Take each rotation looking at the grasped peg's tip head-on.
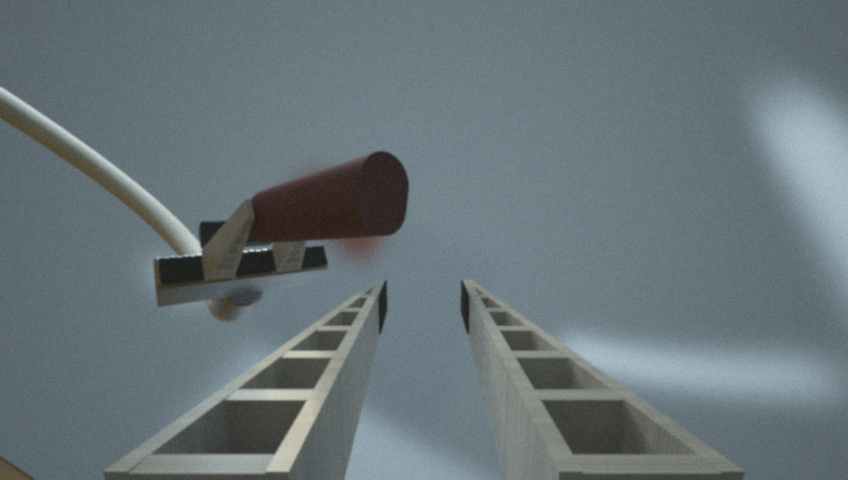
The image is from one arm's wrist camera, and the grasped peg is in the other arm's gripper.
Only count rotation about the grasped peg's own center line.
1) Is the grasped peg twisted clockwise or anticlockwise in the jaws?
clockwise

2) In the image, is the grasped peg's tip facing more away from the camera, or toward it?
toward
